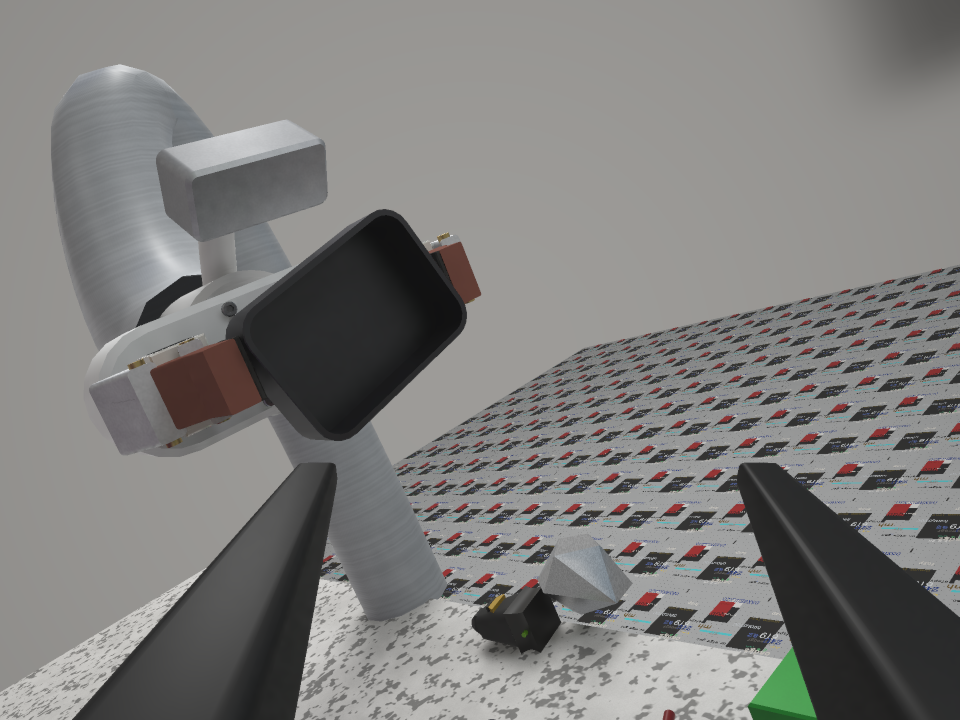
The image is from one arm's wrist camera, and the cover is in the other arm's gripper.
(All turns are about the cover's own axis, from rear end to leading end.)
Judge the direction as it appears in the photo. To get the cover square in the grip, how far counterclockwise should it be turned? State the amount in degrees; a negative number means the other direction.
-16
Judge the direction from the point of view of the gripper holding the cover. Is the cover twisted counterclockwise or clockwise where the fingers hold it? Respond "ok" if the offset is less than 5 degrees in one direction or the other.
clockwise
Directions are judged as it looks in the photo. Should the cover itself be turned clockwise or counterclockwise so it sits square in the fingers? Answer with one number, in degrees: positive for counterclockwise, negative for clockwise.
-16
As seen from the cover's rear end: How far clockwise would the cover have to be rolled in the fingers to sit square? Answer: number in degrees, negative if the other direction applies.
-16
